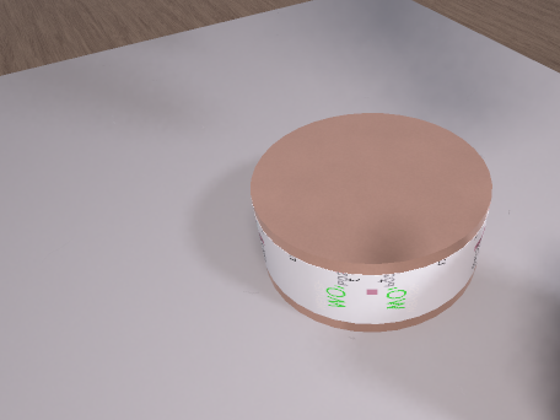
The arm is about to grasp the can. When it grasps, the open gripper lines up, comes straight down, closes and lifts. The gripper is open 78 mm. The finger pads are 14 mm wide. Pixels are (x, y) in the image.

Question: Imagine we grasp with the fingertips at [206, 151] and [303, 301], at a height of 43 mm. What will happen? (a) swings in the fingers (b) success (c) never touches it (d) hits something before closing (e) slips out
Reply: c
